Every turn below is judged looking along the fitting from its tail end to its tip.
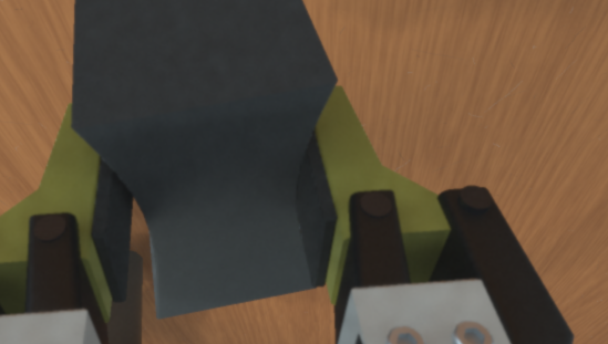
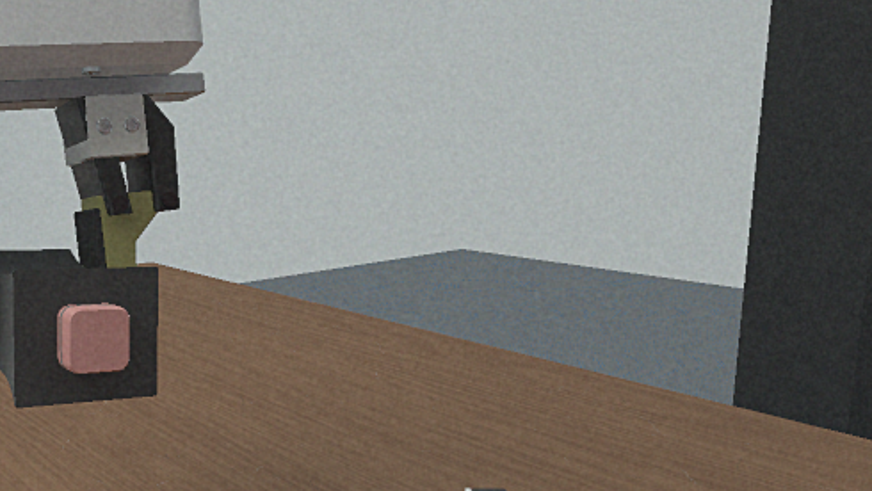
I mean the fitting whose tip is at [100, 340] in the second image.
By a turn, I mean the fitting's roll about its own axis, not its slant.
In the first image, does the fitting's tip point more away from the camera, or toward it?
away
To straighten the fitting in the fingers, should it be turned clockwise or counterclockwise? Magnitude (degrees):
clockwise, 5°
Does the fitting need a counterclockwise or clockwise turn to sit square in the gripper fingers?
clockwise
